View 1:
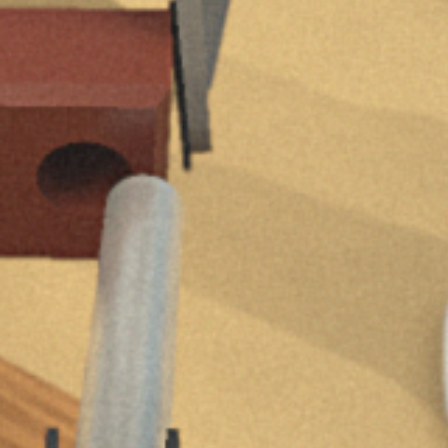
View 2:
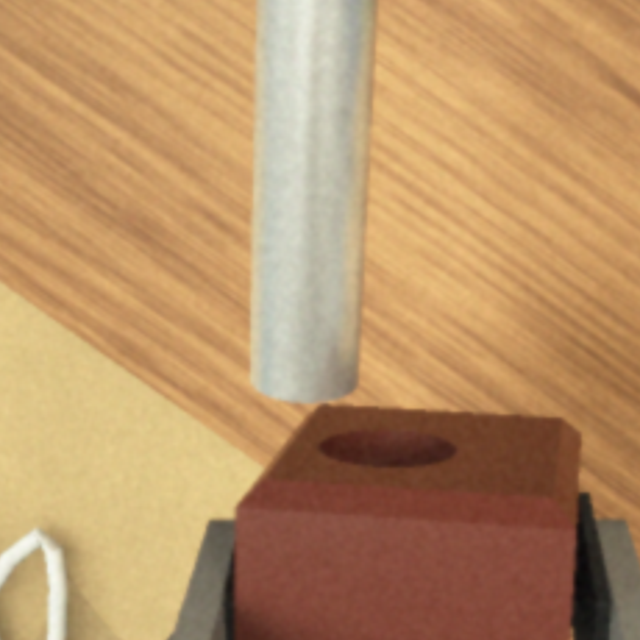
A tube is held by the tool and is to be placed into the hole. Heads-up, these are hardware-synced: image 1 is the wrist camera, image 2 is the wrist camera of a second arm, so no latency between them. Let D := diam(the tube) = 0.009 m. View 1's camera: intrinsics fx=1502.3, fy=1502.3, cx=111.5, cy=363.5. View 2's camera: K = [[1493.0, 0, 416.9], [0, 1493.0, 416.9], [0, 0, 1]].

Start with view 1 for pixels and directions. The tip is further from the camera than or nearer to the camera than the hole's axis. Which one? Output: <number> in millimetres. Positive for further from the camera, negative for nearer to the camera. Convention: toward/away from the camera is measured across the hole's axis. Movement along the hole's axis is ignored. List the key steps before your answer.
View 1: tip at [144, 209], hole at [84, 179]
View 2: tip at [304, 379], hole at [387, 447]
Let g be the gap along the axis, d the offset away from view 1's camera, and s the offset to the right in view 1
s ≈ 7.0 mm
In view 1 it looks 3.2 mm out along the axis: 0.67 g + 0.74 d - 0.02 s = 3.2
In view 2 it looks 5.4 mm out along the axis: 0.96 g + 0.27 d + 0.04 s = 5.4
Solving: g = 5.5 mm, d = -0.4 mm
=> -0.4
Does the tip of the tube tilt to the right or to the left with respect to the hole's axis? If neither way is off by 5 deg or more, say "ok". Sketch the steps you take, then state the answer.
Tip at [144, 209]
30 mm back along its center line: [129, 370]
If it were straight, that would be at [145, 411]
The difference has a component of 17.4 px to the left
At about 9.96 px/mm, that's 17.4 / 9.96 = 1.7 mm
Its rear end leans asin(1.7 / 30) = 3° that way, so its tip points to the right
=> ok
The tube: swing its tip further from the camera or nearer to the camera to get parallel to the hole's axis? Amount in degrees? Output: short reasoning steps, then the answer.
If it were straight, the tube would be seen about 43° from end-on
It's seen about 32° from end-on
Its rear end leans 43 - 32 = 11° nearer to the camera, so its tip points further from the camera
=> nearer, 11 deg
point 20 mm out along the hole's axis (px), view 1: [80, 302]
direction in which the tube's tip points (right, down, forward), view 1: [0.07, -0.61, 0.79]
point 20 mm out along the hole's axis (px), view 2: [394, 205]
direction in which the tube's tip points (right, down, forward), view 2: [-0.06, 0.90, 0.44]
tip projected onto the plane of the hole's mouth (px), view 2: [303, 444]
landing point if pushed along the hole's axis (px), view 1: [144, 177]
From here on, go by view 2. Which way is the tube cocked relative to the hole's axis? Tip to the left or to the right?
left
